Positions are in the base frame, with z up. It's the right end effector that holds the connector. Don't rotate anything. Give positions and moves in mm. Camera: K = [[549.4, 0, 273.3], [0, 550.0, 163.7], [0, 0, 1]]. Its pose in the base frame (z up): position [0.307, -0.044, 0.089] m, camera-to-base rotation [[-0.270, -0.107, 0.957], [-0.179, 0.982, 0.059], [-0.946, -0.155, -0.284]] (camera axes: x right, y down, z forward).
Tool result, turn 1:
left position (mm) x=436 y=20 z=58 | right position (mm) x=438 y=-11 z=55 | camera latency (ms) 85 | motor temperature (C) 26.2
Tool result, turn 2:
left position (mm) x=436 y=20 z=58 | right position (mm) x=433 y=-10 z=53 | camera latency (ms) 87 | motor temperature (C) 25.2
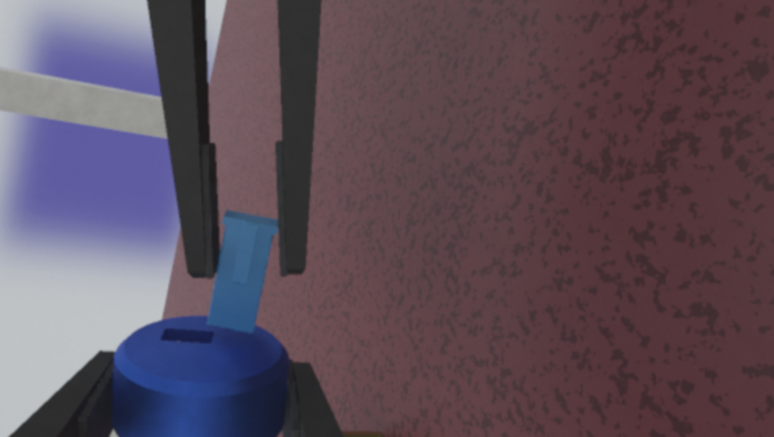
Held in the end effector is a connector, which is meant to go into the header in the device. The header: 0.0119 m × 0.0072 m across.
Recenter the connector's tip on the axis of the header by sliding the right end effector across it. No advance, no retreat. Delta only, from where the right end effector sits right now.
x=-1 y=1 z=10
